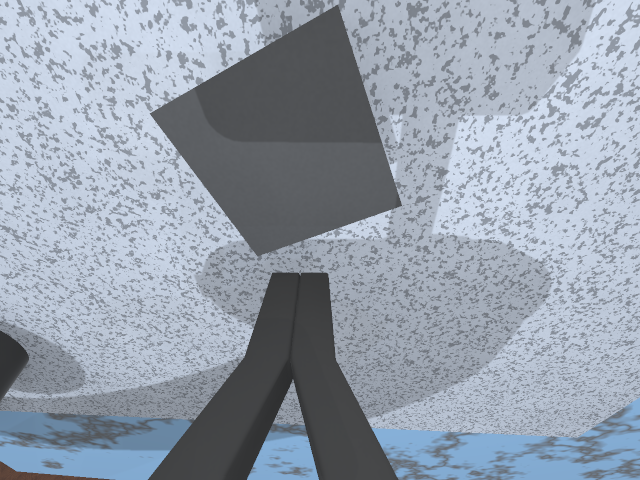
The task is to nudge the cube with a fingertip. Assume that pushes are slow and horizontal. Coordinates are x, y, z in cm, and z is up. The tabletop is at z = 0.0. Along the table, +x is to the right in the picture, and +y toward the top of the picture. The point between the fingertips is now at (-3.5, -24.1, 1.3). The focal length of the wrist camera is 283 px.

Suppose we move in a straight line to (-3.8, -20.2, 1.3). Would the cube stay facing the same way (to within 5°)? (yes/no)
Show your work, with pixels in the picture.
The push goes from (301, 285) to (286, 182).
In the picture, it goes mostly up.
The center of mass is at (296, 135). Projected to the push's height, it's at (297, 131).
The push's line passes left of the center of mass.
Pushing up, left of the center of mass, turns it clockwise.
Answer: no

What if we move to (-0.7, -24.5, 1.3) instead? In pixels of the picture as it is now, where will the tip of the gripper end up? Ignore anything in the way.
(381, 296)
